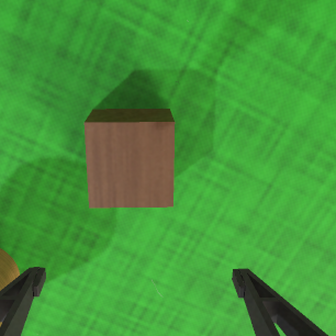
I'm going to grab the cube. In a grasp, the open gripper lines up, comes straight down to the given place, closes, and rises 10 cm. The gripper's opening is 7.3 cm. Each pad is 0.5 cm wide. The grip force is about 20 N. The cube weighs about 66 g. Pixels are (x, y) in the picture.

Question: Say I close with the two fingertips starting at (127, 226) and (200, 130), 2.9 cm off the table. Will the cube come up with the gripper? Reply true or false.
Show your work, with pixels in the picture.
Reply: Way in: clear.
The fingers overlap it by 1.9 cm from their tips.
They meet a corner or a slope.
That's too steep for friction to hold.
Answer: false
